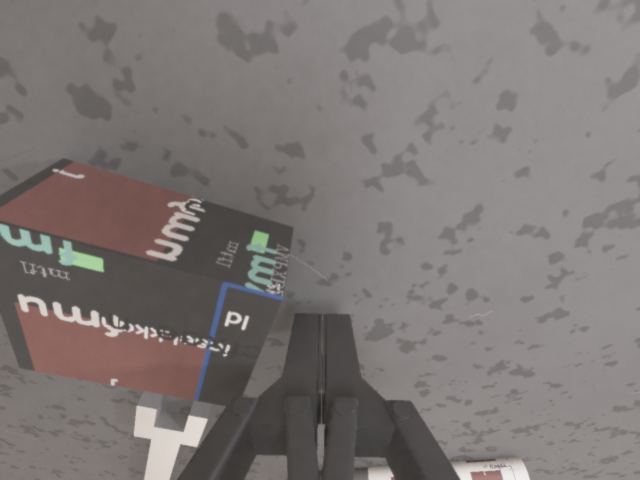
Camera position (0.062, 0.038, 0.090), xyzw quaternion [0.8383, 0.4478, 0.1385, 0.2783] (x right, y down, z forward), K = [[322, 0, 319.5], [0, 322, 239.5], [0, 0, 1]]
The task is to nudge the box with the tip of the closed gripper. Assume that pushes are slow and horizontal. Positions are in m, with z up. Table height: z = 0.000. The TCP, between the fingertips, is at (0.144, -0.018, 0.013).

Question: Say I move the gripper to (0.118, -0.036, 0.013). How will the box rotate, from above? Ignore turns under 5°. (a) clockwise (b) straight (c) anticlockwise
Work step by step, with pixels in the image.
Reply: The push goes from (322, 331) to (241, 310).
In the image, it goes mostly left.
The center of mass is at (159, 296). Projected to the push's height, it's at (163, 289).
The push's line passes through the center of mass.
Pushing left, through the center of mass, slides it with almost no turn.
Answer: b

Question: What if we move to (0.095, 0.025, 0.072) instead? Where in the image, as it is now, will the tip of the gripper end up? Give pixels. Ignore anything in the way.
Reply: (399, 400)

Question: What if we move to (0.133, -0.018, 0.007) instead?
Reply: (307, 302)

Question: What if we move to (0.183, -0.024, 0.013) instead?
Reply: (361, 383)
